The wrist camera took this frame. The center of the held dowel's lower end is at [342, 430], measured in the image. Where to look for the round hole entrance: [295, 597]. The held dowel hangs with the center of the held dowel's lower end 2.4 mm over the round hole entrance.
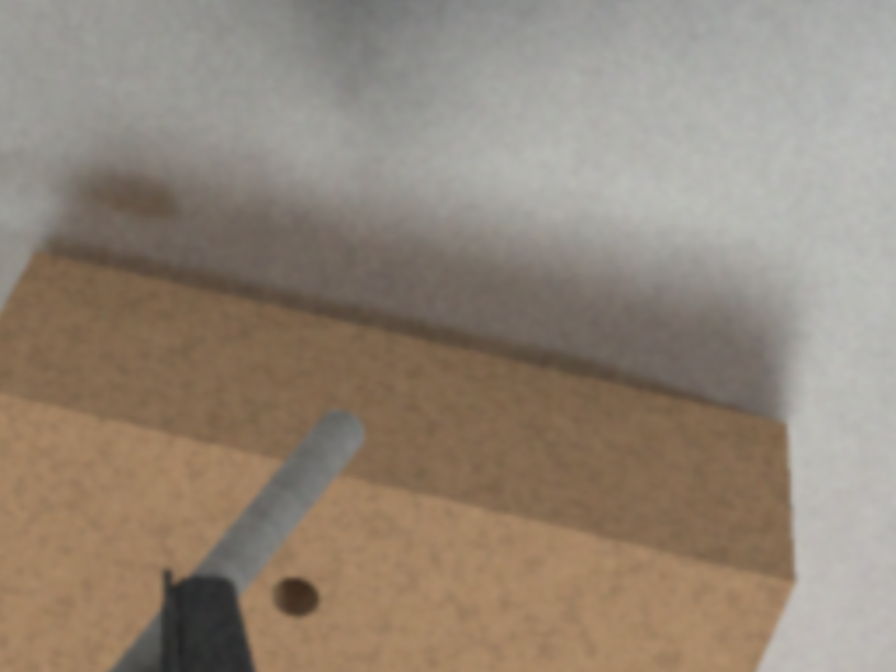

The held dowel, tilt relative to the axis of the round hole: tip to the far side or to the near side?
Near side

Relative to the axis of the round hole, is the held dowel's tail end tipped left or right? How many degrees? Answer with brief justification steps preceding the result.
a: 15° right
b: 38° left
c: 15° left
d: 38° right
Tip at [342, 430]
30 mm back along its center line: [176, 632]
If it were straight, that would be at [284, 645]
The difference has a component of 107.9 px left
At about 13.83 px/mm, that's 107.9 / 13.83 = 7.8 mm
Its tail end leans asin(7.8 / 30) = 15° that way, so its tip points right
Answer: c

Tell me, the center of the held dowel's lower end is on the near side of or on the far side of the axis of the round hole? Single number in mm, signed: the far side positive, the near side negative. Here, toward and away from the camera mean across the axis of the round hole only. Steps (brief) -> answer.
Tip at [342, 430], round hole at [295, 597]
Gap along the axis ≈ 2.4 mm
Pushed straight in, it lands at [346, 415]
Its miss has a component of 188.5 px to the near side
Scale that way ≈ 9.6 px/mm
Offset = 188.5 / 9.6 = 19.6 mm
Answer: -19.6

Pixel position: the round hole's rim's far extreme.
[290, 616]

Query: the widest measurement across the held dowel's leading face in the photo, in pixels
48 px

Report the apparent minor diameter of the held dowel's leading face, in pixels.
38 px

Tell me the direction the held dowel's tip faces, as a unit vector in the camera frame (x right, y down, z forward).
[0.49, -0.57, 0.66]
